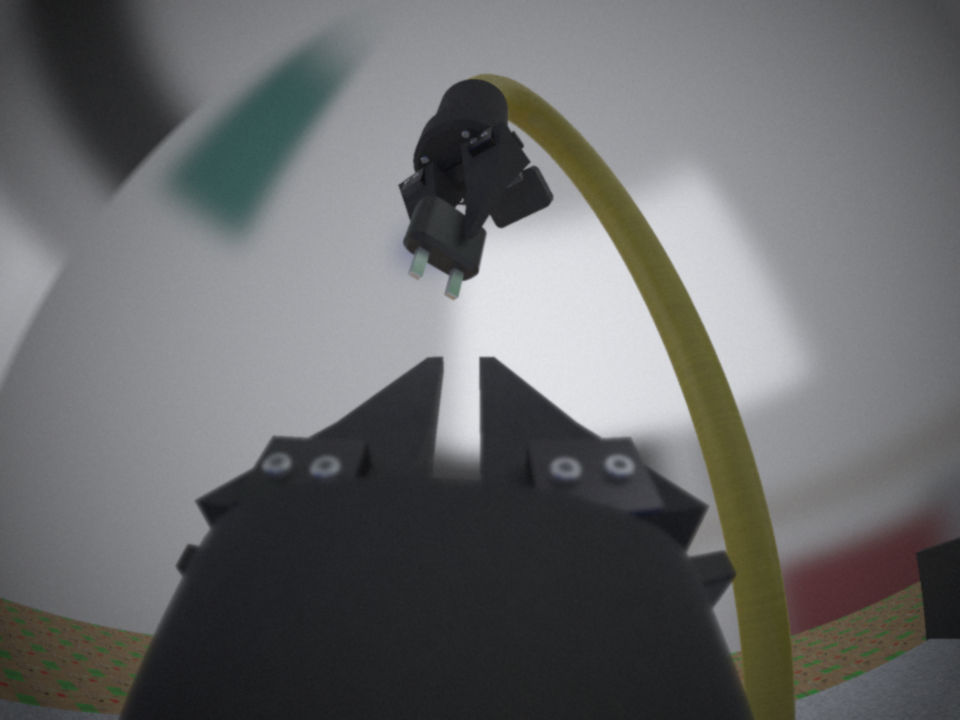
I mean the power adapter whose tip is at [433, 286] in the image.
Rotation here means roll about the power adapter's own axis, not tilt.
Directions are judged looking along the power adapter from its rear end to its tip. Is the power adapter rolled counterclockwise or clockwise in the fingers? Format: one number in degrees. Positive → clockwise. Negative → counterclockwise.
16
